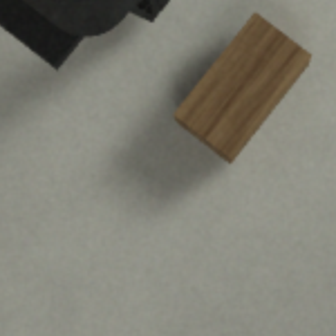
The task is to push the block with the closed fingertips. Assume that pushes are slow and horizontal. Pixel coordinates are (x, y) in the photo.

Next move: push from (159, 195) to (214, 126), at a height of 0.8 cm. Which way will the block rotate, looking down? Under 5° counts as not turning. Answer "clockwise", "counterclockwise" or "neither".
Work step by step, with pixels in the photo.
In the photo, it goes mostly up.
The center of mass is at (242, 89).
The push's line passes through the center of mass.
Pushing up, through the center of mass, slides it with almost no turn.
Answer: neither
